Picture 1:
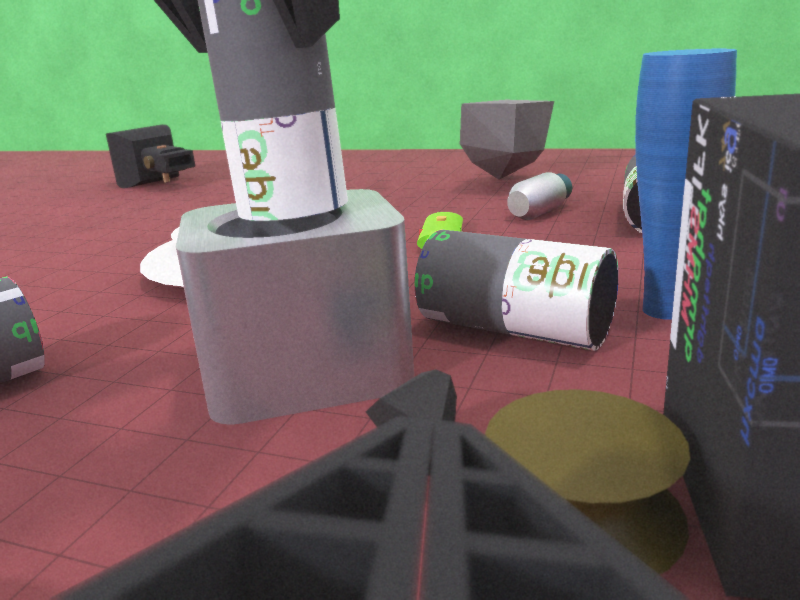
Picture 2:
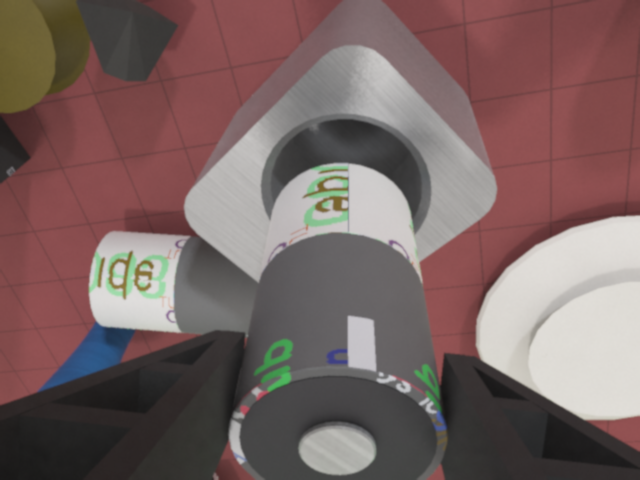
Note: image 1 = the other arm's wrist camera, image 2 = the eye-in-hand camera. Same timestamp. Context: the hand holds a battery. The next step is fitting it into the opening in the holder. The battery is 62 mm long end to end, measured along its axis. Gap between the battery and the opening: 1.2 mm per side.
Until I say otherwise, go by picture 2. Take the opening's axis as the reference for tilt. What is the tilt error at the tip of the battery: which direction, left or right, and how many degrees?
Left, 3°
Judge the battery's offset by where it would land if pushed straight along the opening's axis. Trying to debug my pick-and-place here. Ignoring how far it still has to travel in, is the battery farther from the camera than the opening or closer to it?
Farther
